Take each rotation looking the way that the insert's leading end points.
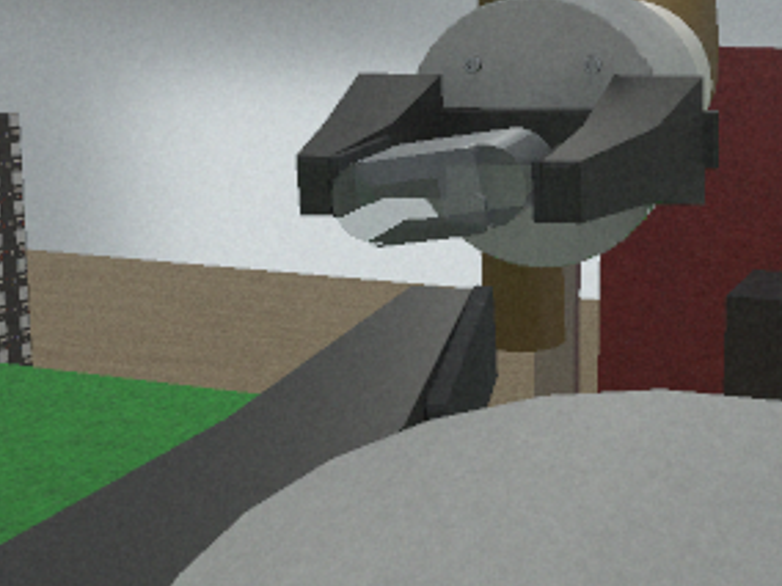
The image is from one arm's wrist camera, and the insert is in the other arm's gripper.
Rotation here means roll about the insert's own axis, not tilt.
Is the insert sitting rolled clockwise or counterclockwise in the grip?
Clockwise
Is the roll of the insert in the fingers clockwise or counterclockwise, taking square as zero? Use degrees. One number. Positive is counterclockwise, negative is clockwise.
-8.8
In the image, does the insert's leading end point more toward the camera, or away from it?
Toward
